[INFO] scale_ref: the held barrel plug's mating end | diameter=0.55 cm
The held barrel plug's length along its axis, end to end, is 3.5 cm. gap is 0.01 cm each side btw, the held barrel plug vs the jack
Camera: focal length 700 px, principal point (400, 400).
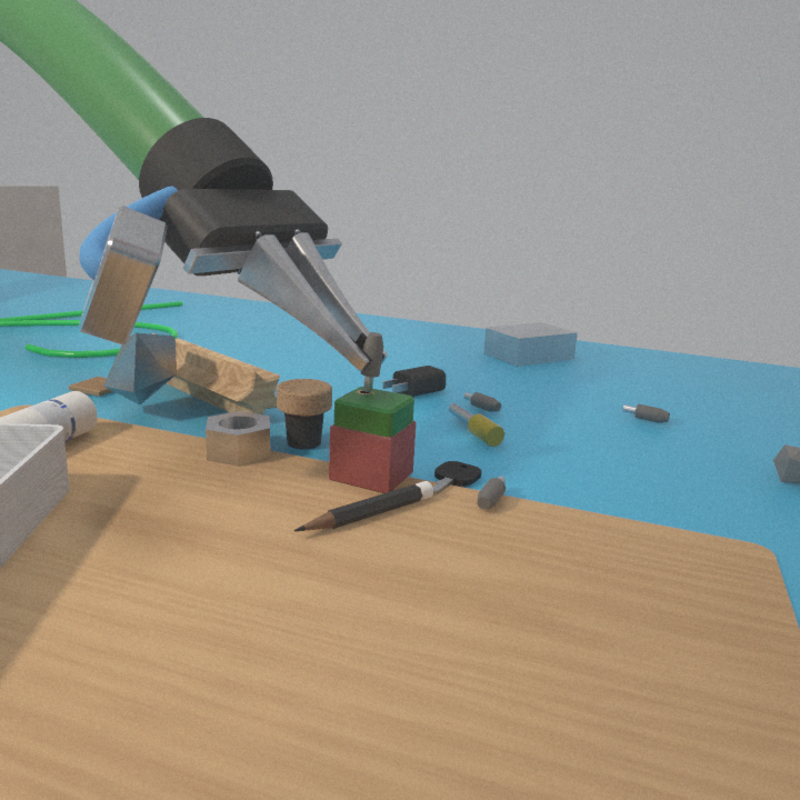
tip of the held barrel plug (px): (367, 391)
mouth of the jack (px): (364, 392)
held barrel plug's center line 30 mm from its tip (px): (374, 342)
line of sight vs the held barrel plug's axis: 69.0 deg
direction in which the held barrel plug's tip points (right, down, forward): [-0.15, 0.92, 0.36]
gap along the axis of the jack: 1 mm
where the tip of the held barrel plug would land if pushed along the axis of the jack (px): (367, 393)
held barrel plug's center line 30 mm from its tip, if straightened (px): (369, 341)
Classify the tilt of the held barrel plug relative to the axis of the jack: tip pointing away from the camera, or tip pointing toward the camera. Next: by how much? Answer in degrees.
away, 3.8 deg
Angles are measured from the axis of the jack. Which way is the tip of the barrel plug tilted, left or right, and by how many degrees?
Left, 5.6 degrees
